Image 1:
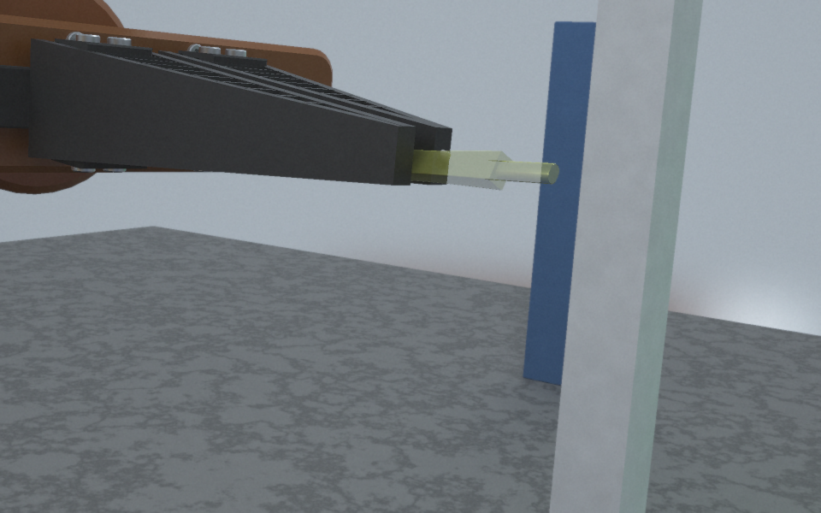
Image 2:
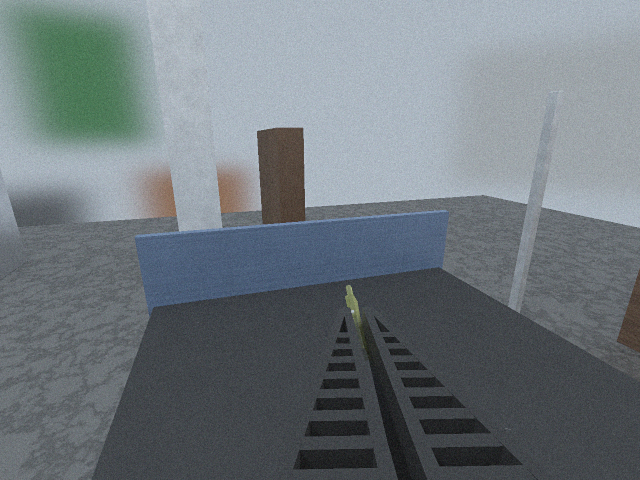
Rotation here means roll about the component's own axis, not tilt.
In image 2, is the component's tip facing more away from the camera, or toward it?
away
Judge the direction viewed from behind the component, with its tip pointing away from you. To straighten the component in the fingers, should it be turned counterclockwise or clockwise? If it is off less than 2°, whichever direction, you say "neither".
clockwise
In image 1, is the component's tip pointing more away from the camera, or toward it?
toward
